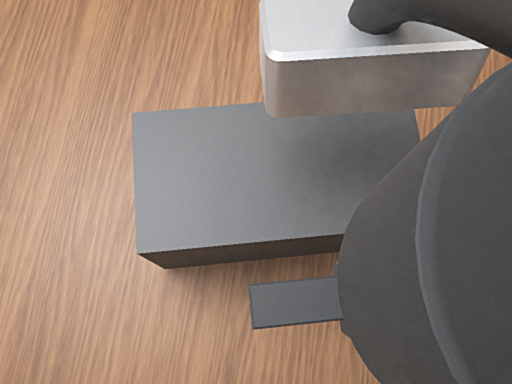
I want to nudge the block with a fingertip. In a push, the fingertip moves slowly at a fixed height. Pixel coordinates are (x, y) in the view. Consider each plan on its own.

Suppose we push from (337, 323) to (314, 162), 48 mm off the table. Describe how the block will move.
It slides, and turns counterclockwise by about 25° (seen from above).

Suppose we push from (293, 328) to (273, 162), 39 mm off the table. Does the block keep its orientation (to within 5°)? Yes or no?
Yes

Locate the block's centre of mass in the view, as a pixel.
(275, 188)

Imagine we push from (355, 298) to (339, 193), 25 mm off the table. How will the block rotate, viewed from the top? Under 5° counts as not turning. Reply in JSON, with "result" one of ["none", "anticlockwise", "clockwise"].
{"result": "anticlockwise"}

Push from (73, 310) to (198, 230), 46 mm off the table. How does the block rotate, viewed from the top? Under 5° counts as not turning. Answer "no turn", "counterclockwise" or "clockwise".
no turn

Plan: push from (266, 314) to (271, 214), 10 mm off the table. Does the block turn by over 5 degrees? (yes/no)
no

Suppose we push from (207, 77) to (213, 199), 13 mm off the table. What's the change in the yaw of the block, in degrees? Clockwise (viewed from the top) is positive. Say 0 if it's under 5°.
-25

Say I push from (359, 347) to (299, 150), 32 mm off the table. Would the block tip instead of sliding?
No.

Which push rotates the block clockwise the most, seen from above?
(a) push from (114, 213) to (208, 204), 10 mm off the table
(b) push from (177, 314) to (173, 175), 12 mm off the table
(b)

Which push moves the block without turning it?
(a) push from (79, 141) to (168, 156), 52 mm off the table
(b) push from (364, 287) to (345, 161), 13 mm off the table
(a)

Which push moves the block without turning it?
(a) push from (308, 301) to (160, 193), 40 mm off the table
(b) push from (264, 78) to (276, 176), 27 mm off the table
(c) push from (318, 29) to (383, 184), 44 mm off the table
(b)
